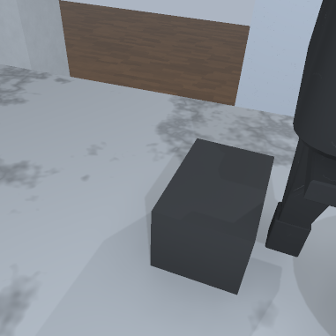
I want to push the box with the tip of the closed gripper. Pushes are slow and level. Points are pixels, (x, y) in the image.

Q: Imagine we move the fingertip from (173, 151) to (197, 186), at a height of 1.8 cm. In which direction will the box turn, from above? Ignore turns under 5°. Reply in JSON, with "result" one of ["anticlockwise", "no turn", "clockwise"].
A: {"result": "clockwise"}
